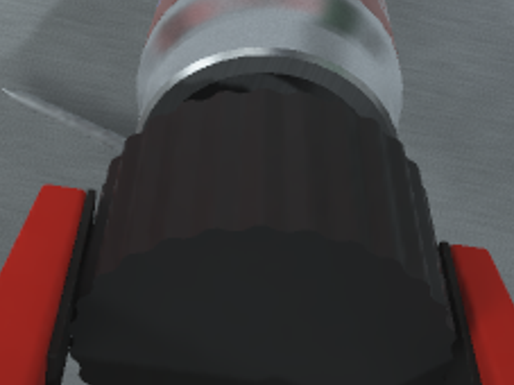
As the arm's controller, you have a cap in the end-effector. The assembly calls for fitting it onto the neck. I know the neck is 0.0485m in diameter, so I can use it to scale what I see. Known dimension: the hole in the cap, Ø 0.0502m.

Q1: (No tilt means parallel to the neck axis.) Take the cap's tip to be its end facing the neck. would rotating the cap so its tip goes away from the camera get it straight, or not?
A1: yes
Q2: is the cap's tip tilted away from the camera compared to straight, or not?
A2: no
